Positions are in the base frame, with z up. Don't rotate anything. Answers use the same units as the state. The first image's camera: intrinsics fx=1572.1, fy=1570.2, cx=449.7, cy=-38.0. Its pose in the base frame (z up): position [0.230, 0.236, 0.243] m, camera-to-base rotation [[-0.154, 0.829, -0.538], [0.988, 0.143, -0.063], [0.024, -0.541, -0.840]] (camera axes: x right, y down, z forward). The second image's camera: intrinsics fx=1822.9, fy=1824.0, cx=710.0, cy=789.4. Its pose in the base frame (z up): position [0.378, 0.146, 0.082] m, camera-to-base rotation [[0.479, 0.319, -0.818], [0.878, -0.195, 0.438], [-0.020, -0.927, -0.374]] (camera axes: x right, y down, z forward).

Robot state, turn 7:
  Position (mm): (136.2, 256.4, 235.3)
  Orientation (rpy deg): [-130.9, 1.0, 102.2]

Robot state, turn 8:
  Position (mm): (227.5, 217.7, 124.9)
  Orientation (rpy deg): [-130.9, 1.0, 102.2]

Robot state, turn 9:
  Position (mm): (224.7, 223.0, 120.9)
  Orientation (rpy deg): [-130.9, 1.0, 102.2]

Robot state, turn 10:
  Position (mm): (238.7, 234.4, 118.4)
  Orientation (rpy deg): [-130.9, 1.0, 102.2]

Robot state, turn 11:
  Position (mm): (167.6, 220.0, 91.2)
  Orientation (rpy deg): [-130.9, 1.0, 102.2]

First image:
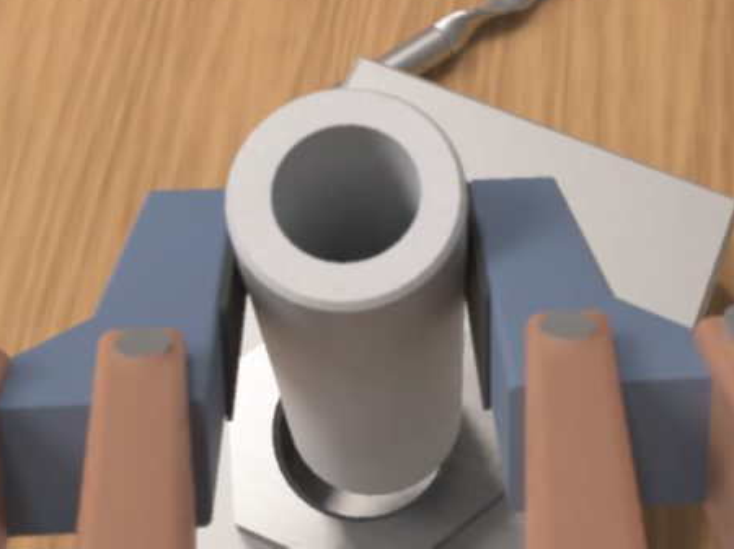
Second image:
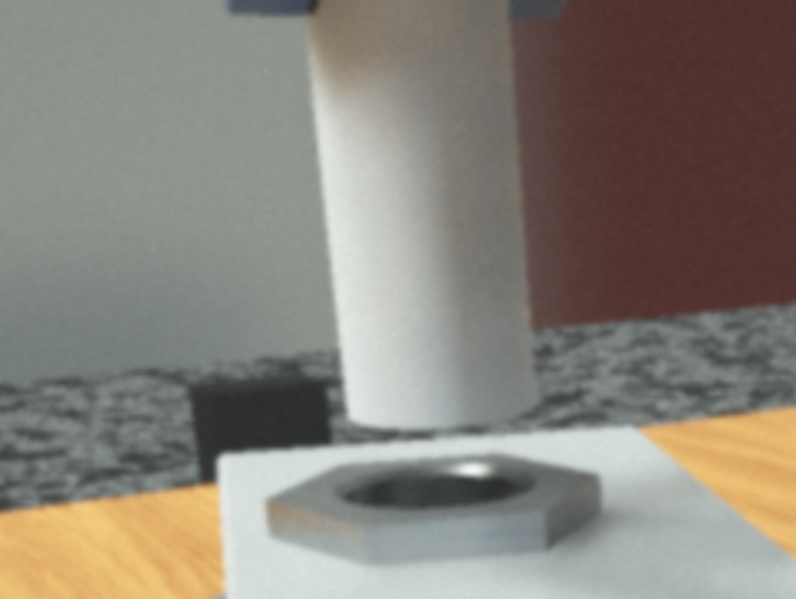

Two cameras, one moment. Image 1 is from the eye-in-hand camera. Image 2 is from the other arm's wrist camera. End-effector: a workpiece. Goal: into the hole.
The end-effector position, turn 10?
(238.7, 234.4, 118.4)

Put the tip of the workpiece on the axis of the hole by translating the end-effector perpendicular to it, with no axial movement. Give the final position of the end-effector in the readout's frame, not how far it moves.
(167.9, 218.3, 91.2)
